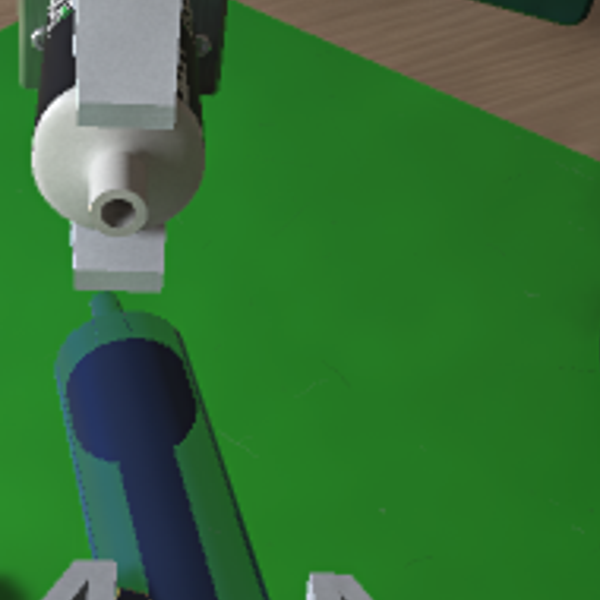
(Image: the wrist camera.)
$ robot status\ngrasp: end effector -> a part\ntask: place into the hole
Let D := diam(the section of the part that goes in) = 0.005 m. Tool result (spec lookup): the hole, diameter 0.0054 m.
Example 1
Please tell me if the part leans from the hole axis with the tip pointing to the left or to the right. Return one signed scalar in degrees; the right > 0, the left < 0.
-10

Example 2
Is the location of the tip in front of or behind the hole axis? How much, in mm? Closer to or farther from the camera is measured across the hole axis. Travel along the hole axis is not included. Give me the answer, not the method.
0 mm
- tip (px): (104,302)
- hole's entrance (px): (118,213)
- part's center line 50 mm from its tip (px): (181,590)
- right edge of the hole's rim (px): (135,213)
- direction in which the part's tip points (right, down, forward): [-0.19, -0.57, 0.80]
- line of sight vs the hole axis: 34 degrees
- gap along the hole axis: 21 mm
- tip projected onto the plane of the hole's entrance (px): (106,214)
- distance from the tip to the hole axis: 2 mm
